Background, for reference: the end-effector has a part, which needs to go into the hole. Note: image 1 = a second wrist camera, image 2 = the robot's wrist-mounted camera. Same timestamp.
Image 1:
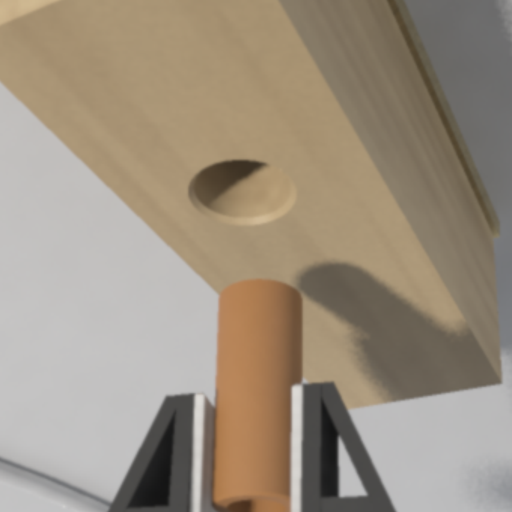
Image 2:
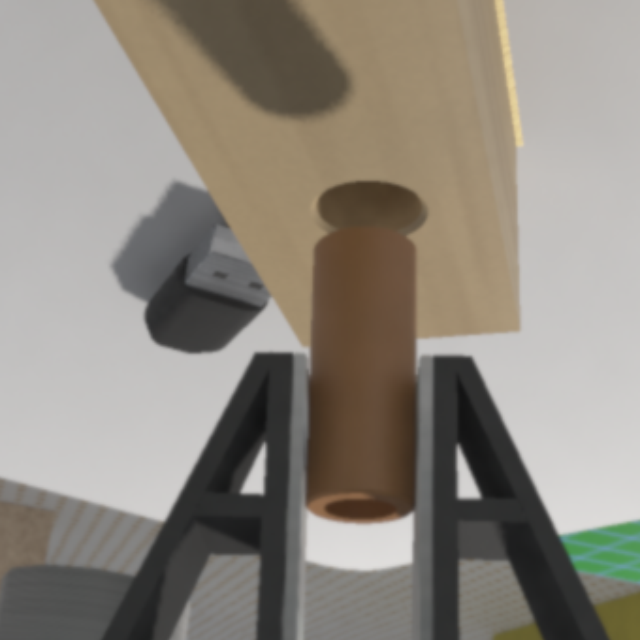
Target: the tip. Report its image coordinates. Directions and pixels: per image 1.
[260, 300]

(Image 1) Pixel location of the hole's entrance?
[242, 194]

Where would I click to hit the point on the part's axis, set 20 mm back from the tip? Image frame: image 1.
[256, 485]

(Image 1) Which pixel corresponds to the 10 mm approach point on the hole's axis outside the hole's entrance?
[239, 284]

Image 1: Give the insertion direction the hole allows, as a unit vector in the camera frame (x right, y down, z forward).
[0.02, -0.95, 0.31]

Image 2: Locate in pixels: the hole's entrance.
[369, 212]

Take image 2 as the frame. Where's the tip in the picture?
[365, 253]

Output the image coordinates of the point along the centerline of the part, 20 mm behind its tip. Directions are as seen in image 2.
[360, 481]

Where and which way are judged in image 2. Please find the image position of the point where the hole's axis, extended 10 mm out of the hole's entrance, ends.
[367, 312]

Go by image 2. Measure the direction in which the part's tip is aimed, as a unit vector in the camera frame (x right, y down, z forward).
[0.02, -0.95, 0.31]

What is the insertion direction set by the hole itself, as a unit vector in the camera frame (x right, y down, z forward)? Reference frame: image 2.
[0.02, -0.95, 0.31]

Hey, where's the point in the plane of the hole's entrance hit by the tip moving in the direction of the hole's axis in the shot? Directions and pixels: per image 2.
[367, 169]

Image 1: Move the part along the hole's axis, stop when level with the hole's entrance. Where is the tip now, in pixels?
[261, 233]

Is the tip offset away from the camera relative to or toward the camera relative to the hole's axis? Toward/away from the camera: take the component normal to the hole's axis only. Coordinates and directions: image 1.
away

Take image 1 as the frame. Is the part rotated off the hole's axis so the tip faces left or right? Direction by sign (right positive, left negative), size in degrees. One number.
0

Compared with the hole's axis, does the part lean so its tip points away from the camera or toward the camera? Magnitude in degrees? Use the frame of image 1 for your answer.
0 degrees

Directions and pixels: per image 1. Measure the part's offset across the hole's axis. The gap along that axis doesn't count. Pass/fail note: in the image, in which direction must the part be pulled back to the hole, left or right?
Left
